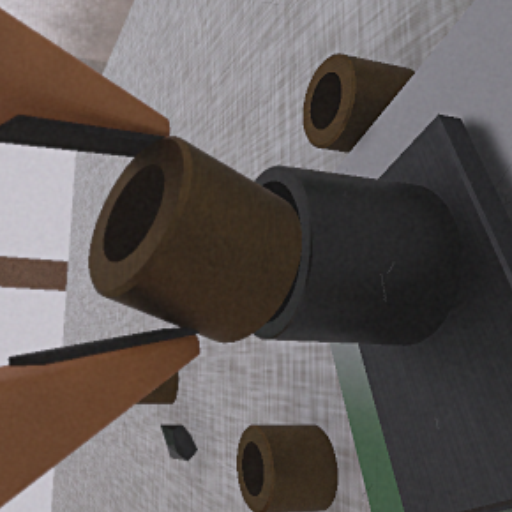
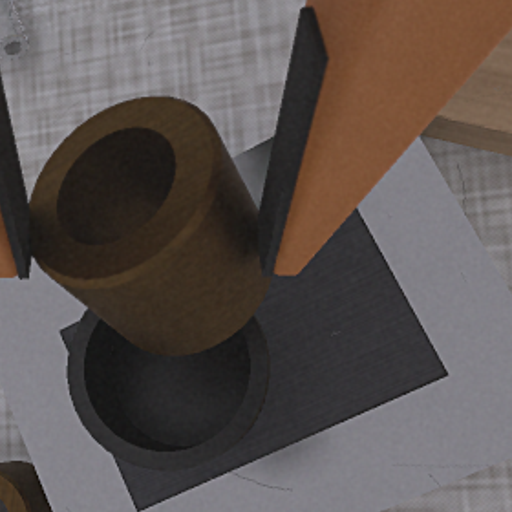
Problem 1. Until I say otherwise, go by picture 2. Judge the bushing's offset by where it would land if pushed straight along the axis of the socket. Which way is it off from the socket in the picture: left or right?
Right

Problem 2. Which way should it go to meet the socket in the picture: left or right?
Left

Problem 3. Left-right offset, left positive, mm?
-5.8 mm

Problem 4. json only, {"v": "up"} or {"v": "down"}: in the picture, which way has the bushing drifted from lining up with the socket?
{"v": "up"}

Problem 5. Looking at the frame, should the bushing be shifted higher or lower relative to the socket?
Lower

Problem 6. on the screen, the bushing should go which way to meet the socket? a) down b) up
a

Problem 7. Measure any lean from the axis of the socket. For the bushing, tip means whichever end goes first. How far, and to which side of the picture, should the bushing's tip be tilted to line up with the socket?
16° to the left

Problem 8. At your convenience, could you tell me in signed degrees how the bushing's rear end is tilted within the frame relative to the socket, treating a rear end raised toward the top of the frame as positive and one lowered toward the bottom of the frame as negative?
+15°

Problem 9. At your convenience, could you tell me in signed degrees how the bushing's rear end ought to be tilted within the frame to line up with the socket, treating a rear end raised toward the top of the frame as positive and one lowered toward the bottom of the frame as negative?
-15°
